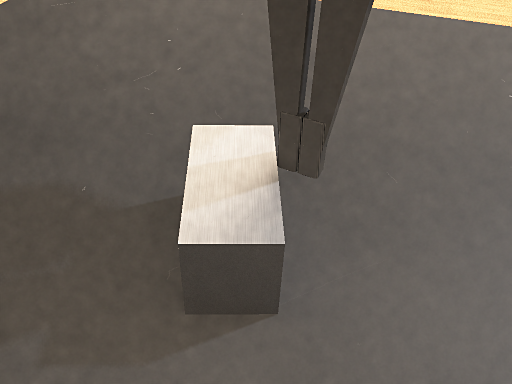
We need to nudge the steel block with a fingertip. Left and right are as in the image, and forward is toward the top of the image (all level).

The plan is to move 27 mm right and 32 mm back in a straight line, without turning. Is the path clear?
Yes
